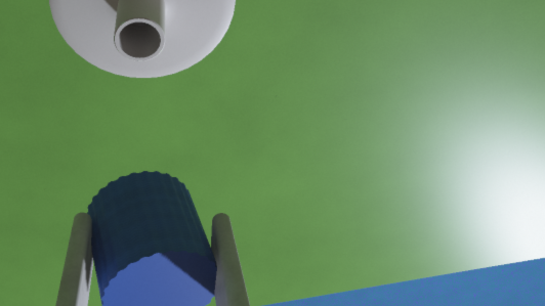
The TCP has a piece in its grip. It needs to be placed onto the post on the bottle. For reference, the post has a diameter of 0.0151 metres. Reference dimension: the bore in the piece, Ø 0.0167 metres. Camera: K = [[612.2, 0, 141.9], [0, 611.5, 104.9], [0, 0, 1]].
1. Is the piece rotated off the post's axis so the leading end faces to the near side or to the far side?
Far side
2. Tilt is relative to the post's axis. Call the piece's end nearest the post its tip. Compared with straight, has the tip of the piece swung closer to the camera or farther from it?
farther
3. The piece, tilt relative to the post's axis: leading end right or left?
Left
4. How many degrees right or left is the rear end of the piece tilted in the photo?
14° right.
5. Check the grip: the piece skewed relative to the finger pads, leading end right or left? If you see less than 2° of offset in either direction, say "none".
Left
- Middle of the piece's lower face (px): (139, 210)
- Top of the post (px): (139, 40)
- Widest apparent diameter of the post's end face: 52 px
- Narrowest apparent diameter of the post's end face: 44 px
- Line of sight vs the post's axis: 32°
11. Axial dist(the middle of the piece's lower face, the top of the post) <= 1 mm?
No
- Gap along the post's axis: 66.0 mm
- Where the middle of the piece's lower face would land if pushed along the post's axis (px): (146, 40)
